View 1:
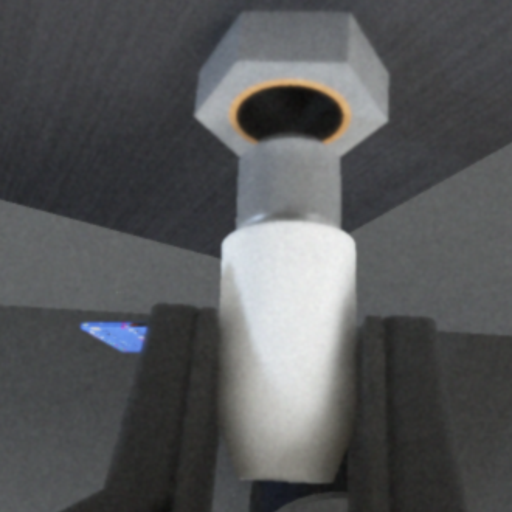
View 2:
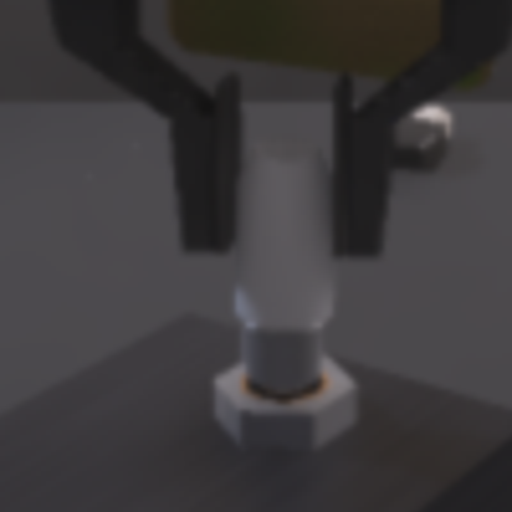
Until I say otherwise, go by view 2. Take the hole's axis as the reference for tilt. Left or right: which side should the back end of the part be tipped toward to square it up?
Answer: Left

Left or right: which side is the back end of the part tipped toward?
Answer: Right

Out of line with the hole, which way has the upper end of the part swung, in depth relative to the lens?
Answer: Toward the lens

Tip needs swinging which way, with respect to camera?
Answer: Toward the camera.

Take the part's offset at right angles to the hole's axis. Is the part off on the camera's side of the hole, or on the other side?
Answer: the camera's side
